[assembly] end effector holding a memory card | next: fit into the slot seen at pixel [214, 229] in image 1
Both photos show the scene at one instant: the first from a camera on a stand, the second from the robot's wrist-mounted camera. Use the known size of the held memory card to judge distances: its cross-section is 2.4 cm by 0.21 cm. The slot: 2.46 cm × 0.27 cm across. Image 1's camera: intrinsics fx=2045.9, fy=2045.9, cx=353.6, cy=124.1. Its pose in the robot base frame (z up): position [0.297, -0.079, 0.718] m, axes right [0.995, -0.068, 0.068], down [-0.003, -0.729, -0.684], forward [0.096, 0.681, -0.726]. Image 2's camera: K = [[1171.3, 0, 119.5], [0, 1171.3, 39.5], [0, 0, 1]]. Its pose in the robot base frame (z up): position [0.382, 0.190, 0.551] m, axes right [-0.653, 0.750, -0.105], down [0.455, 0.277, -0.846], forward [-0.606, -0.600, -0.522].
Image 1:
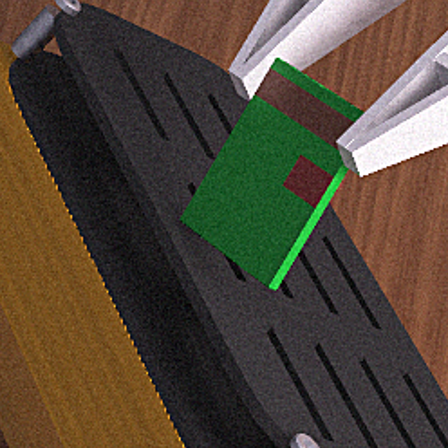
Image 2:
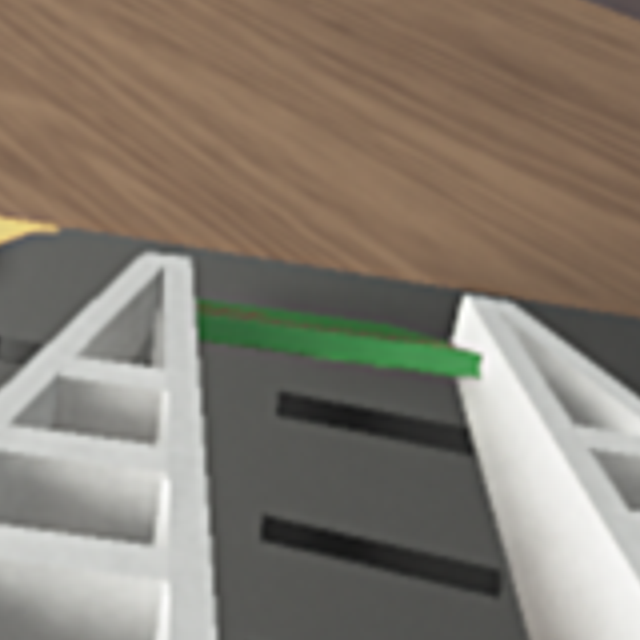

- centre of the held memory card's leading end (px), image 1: (226, 255)
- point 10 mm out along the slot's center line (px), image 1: (252, 190)
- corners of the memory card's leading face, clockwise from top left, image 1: (178, 220), (186, 223), (275, 291), (267, 288)
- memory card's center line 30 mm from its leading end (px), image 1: (319, 98)
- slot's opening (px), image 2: (392, 426)
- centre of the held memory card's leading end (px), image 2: (275, 319)
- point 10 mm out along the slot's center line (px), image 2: (382, 432)
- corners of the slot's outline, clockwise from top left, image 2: (279, 390), (516, 436), (513, 464), (275, 416)
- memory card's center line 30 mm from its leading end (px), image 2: (330, 344)
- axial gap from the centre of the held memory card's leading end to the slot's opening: 4.1 mm
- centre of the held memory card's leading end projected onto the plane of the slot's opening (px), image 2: (282, 320)
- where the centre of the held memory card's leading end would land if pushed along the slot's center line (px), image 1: (209, 271)

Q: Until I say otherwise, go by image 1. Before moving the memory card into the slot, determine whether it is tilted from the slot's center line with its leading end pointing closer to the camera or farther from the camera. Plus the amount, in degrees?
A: closer, 14 deg

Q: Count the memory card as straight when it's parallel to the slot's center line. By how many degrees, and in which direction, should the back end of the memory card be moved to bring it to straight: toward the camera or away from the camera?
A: 14°, toward the camera

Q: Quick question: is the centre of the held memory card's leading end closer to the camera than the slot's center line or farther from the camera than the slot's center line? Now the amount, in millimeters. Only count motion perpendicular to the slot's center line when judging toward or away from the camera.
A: closer, 15.0 mm

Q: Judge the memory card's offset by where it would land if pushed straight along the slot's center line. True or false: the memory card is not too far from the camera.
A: True

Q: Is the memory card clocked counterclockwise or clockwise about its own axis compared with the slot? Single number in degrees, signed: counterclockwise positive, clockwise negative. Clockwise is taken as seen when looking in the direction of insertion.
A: 2

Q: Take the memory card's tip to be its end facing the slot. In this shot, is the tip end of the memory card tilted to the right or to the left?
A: It's tilted to the right.

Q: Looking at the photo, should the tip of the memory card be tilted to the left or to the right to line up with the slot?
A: To the left.

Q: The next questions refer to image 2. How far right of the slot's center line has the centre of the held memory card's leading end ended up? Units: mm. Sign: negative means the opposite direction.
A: -11.2

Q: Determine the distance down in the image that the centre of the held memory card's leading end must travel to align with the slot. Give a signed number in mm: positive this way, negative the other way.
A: 10.9

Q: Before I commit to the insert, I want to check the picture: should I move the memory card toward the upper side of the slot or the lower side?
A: Move it toward the lower side in the picture.
